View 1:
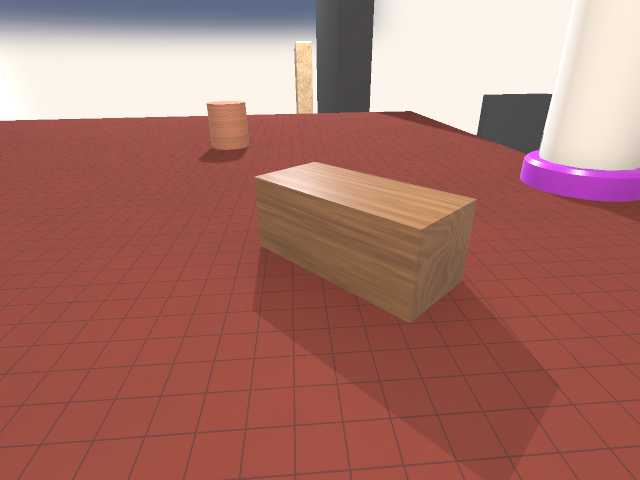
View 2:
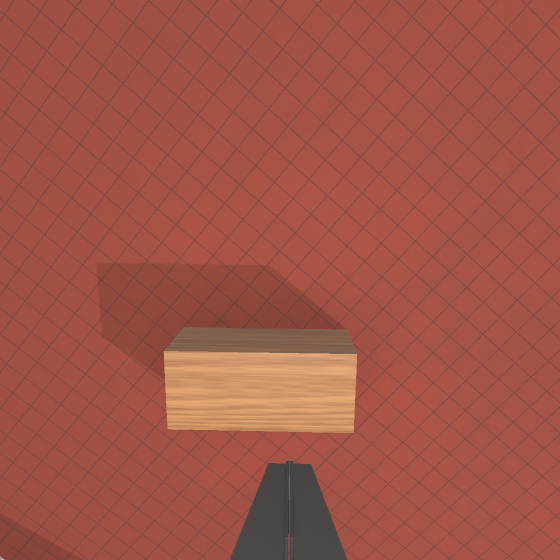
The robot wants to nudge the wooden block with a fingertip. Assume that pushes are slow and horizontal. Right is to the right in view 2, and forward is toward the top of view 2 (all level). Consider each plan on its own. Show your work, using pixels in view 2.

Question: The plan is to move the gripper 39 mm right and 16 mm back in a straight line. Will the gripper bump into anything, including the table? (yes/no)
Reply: Path of the gripper's tip: (289, 484) to (423, 536)
Height above the table: 134 mm to 134 mm
Nothing is in the way.
Answer: no

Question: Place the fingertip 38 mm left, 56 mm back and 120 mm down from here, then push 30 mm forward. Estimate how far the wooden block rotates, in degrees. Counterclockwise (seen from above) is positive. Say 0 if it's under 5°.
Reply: Center of mass: (262, 376)
Path: (225, 431) to (224, 384)
Looking along the push, its line passes 22 mm left of the center of mass.
Pushing on the left turns it clockwise.
Answer: -19

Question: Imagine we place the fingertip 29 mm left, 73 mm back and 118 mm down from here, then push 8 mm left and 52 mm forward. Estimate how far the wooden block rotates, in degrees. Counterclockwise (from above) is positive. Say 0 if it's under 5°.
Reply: Center of mass: (262, 376)
Path: (241, 459) to (226, 378)
Looking along the push, its line passes 21 mm left of the center of mass.
Pushing on the left turns it clockwise.
Answer: -25

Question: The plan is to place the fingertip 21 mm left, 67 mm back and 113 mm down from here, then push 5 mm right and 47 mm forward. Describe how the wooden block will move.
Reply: Center of mass: (262, 376)
Path: (254, 455) to (262, 381)
The line of the push goes through the center of mass.
That leaves almost no lever to turn it.
Answer: It slides along with almost no turn.

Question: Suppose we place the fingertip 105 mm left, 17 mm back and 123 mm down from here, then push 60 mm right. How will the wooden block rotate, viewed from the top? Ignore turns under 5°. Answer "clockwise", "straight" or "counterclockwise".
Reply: Center of mass: (262, 376)
Path: (112, 366) to (213, 368)
The line of the push goes through the center of mass.
That leaves almost no lever to turn it.
Answer: straight
